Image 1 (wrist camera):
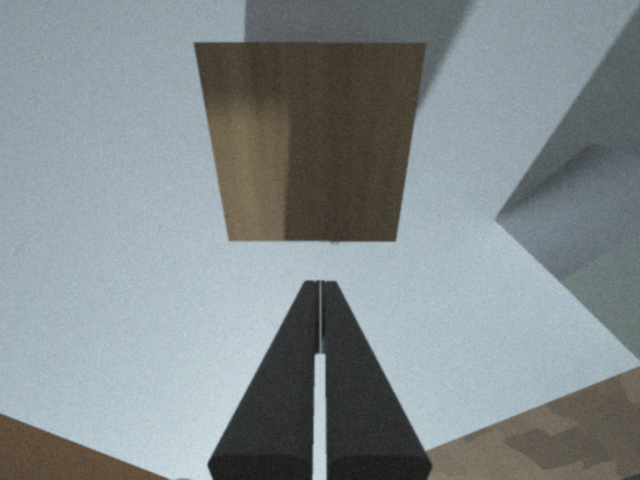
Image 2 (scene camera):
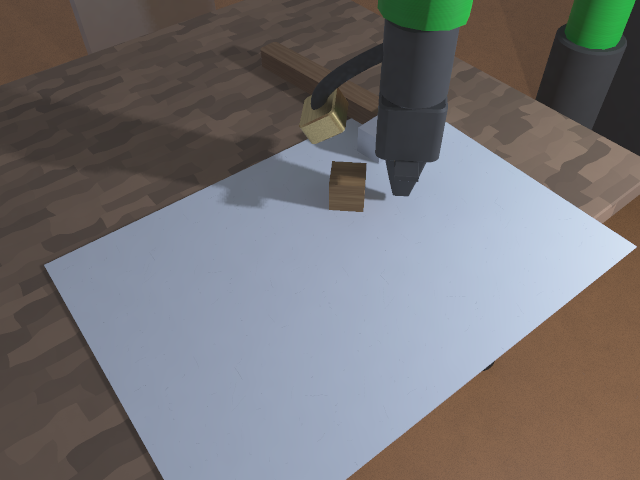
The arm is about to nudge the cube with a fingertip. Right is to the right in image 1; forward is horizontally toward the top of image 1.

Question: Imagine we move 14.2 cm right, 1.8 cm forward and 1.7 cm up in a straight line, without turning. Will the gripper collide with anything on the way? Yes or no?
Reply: Yes
